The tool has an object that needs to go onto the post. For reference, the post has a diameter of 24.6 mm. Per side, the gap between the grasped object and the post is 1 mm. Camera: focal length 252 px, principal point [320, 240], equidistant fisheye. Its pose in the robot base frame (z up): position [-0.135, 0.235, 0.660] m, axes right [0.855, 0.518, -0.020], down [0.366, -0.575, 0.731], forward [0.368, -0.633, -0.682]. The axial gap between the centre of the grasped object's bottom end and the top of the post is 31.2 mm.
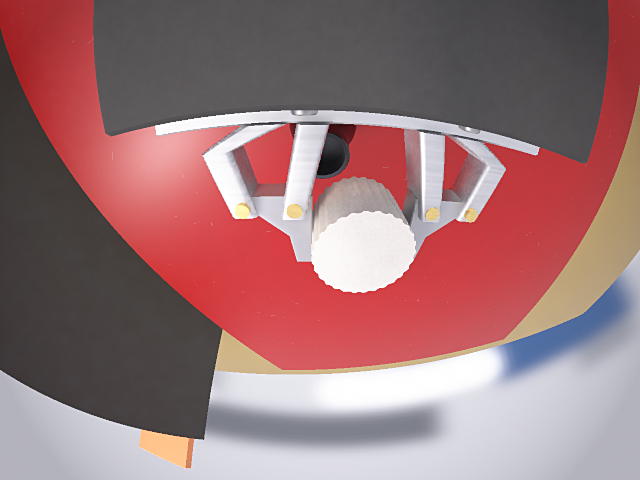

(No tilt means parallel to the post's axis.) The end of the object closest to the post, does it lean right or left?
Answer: It leans left.

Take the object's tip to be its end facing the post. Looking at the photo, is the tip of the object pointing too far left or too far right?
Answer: It's pointing too far left.

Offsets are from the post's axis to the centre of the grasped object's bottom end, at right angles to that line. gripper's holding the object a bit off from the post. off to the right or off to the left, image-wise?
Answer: to the right

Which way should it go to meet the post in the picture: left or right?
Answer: Left

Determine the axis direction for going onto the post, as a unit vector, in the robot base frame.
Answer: [0.00, 0.00, -1.00]

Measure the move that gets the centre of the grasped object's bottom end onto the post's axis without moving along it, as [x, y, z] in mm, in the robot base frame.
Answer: [-14.5, -0.1, 0.0]

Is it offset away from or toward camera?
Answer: Away

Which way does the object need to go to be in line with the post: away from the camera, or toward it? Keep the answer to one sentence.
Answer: It needs to go toward the camera.

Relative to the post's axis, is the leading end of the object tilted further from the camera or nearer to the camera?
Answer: Further

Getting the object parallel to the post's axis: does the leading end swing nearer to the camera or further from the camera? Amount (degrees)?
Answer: Nearer, 10°

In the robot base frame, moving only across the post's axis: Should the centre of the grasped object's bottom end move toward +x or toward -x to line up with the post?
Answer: -x

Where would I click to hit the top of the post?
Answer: [322, 156]

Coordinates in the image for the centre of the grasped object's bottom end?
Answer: [355, 216]

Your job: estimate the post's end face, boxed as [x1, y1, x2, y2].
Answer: [295, 132, 348, 178]

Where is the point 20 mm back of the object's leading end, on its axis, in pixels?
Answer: [363, 251]

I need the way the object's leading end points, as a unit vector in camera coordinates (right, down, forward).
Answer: [-0.02, -0.60, 0.80]

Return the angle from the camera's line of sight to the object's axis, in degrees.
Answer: 33°

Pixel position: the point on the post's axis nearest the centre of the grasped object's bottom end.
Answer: [320, 199]

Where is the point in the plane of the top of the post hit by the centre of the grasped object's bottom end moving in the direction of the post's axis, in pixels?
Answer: [349, 171]
